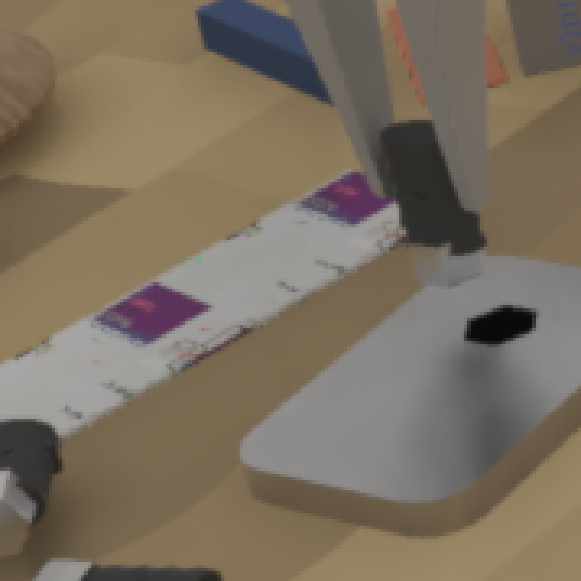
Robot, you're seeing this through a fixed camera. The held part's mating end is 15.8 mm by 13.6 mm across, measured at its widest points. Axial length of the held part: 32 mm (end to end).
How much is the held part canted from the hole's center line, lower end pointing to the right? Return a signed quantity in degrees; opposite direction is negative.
1
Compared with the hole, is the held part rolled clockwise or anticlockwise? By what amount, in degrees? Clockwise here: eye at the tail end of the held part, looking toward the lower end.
0°
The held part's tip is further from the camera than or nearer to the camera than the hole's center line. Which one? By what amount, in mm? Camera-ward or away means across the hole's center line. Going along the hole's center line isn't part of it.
Further, 7.1 mm
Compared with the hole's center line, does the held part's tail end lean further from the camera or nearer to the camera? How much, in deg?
Further, 1°
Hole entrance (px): (500, 325)
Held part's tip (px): (453, 270)
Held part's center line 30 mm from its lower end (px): (420, 142)
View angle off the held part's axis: 64°
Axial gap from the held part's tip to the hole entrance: 11.2 mm
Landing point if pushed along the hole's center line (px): (463, 317)
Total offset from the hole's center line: 10.0 mm
